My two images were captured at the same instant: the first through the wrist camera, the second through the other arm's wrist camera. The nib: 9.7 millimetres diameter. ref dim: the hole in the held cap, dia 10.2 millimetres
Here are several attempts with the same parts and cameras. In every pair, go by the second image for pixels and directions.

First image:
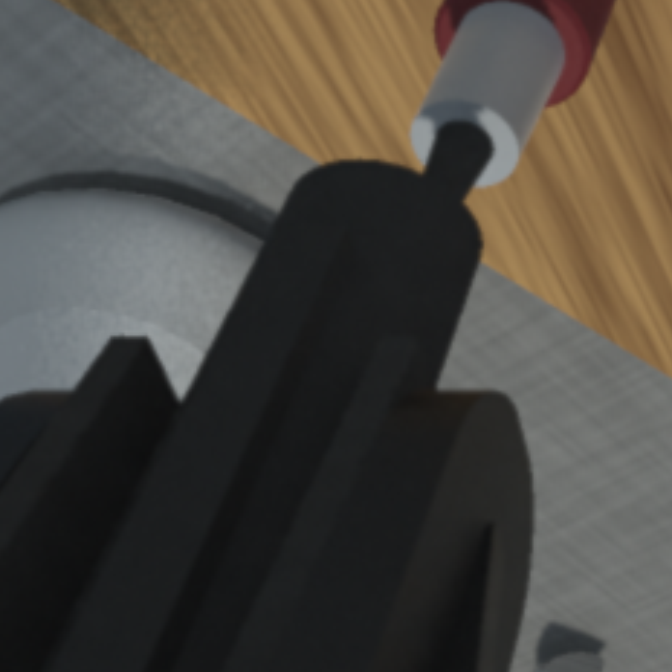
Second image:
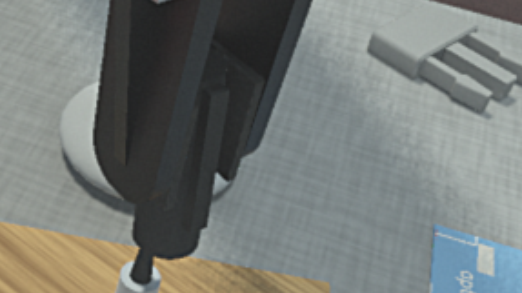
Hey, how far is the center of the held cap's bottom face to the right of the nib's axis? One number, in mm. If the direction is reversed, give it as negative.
3
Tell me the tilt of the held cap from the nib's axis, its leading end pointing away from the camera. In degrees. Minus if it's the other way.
-4

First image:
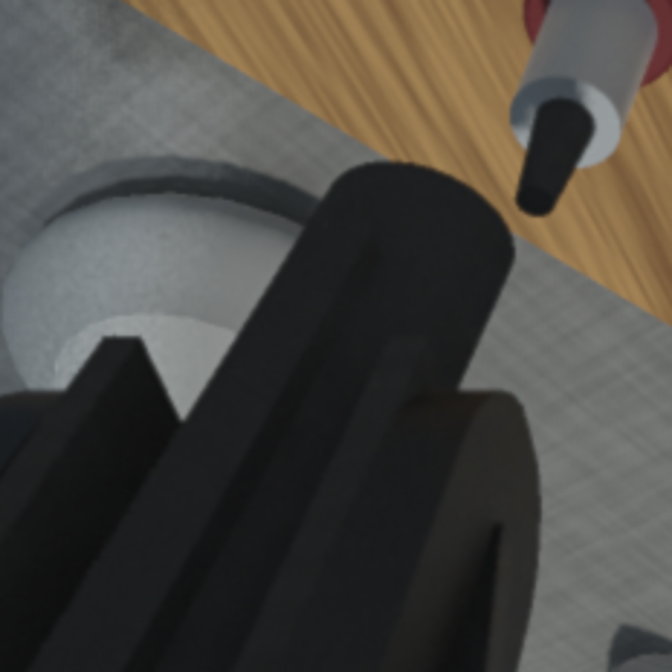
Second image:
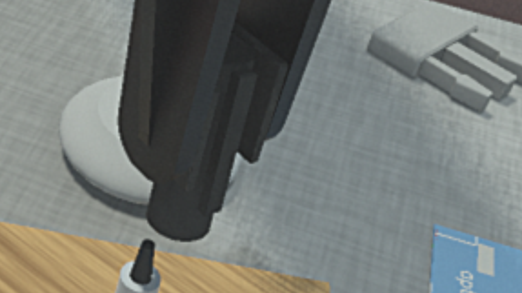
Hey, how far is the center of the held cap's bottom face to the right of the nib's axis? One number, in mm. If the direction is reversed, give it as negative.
5
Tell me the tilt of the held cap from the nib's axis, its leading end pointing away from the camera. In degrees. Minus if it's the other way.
-7
